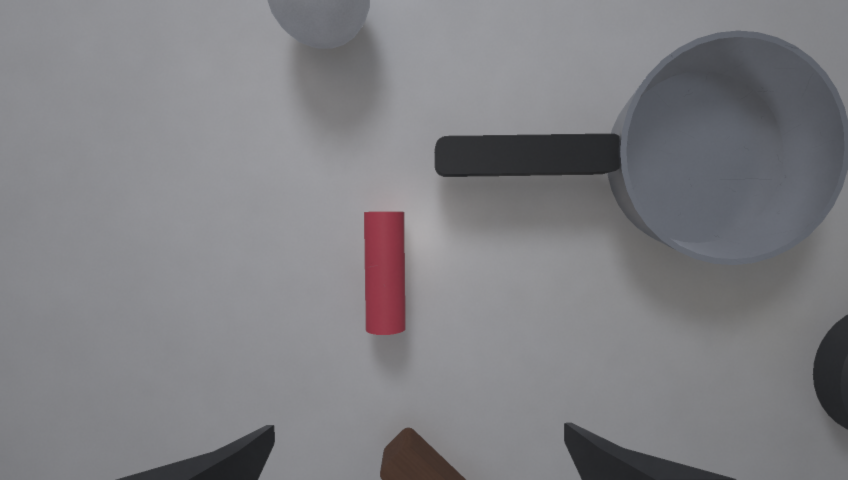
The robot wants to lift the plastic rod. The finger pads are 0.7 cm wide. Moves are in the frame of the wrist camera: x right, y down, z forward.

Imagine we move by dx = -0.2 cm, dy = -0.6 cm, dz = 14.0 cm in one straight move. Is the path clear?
No.

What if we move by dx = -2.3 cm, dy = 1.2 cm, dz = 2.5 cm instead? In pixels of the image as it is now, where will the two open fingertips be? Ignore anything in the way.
(241, 431) and (481, 429)

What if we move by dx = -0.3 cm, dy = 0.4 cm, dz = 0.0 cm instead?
(266, 445) and (555, 443)
